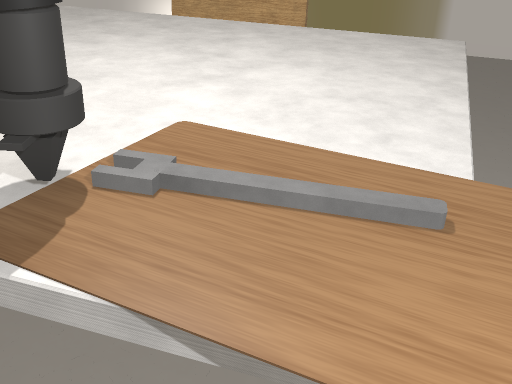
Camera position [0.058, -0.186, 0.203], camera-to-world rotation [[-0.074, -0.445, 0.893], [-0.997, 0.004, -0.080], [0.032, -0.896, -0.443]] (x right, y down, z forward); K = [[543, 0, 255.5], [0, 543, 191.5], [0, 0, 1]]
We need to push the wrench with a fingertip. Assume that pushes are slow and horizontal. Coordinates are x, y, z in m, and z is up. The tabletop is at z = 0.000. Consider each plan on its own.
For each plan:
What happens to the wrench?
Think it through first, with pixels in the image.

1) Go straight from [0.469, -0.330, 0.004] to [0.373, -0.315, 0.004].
Center of mass: [249, 187]
Path: [380, 186] to [396, 245]
Looking along the push, its line passes 0.111 m left of the center of mass.
Pushing on the left turns it clockwise.
Answer: It slides, and turns clockwise by about 20° (seen from above).

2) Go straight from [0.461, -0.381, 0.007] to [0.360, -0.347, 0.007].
Center of mass: [249, 187]
Path: [441, 186] to [448, 252]
Looking along the push, its line passes 0.156 m left of the center of mass.
Pushing on the left turns it clockwise.
Answer: It slides, and turns clockwise by about 20° (seen from above).
